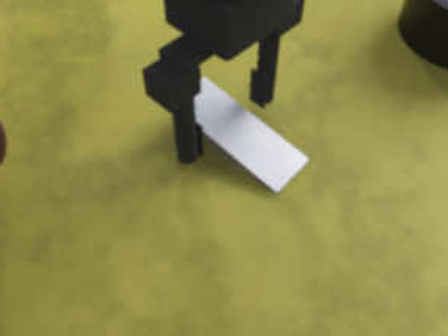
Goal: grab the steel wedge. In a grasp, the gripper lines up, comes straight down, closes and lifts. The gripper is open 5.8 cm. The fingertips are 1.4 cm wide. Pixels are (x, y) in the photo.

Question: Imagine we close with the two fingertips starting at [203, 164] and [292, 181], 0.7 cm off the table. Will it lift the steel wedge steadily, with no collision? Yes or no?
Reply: No
